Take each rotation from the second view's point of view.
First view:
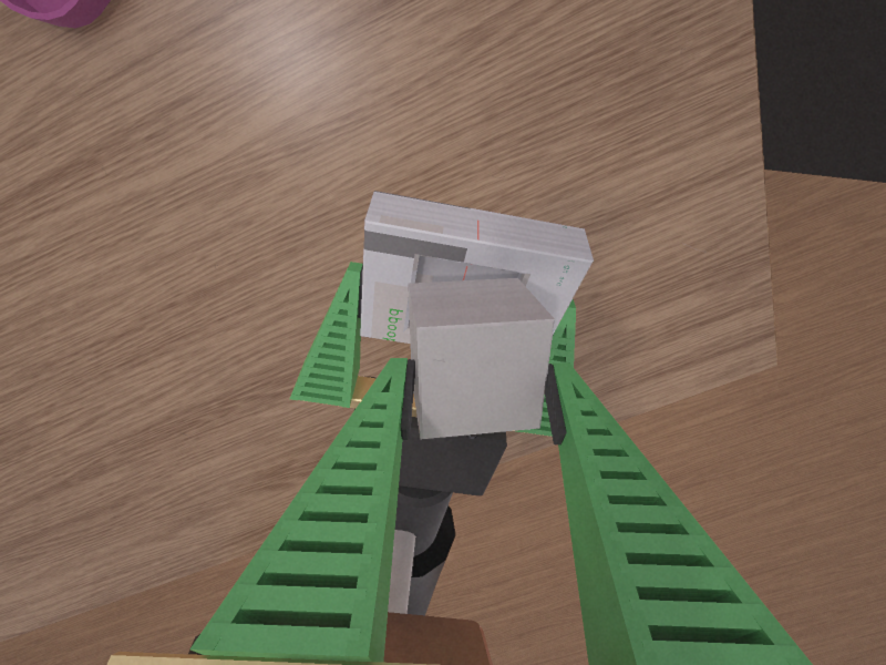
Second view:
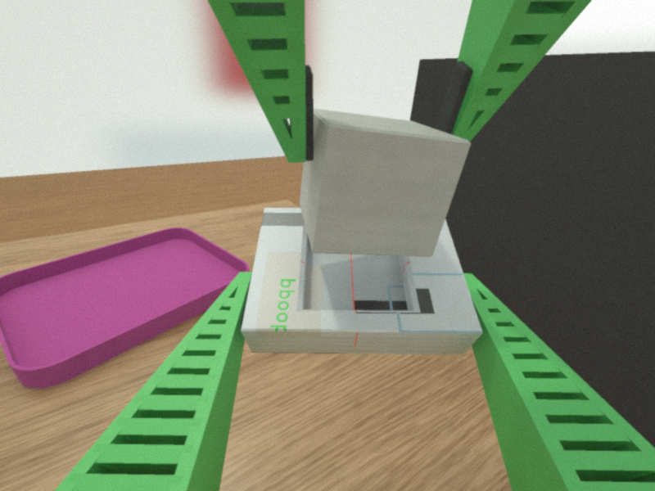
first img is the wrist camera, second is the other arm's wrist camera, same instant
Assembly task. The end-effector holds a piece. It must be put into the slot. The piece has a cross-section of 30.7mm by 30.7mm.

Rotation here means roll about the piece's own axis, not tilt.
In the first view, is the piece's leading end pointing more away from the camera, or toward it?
Away
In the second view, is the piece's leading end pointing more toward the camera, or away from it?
Away
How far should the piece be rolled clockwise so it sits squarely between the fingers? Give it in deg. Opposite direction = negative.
1
